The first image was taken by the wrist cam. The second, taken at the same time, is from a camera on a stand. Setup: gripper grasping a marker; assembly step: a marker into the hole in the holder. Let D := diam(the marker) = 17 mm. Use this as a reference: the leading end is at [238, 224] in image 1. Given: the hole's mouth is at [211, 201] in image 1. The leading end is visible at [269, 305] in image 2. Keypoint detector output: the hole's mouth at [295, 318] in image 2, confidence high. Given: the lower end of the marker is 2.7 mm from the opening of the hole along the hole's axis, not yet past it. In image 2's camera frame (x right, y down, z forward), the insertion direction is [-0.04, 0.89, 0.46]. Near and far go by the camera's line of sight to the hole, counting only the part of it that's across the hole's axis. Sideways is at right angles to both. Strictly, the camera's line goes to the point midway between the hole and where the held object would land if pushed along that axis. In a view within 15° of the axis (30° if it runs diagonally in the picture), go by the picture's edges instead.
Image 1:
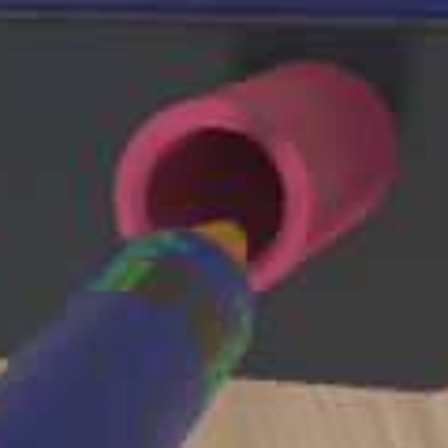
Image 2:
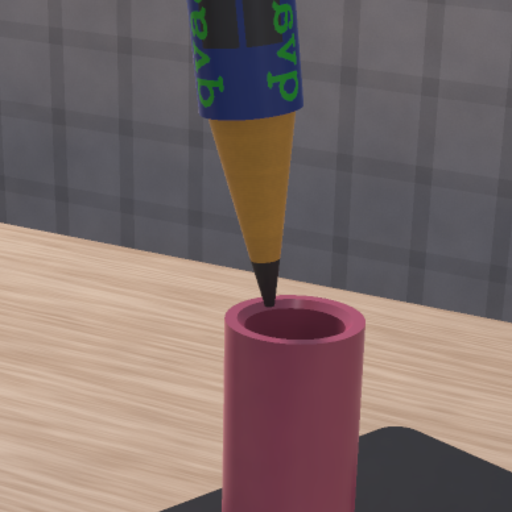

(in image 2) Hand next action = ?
Swing the marker's rear end 7 deg right, pivoting on its leading end. Move the marker 4.4 mm right and 1.3 mm to the far side. Then slide it straight in.
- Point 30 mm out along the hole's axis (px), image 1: [133, 242]
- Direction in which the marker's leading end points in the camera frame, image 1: [0.28, -0.27, 0.92]
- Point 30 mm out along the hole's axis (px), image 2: [301, 146]
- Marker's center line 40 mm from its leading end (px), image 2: [247, 67]
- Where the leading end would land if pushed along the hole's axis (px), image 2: [269, 320]
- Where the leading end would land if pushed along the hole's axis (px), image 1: [244, 220]
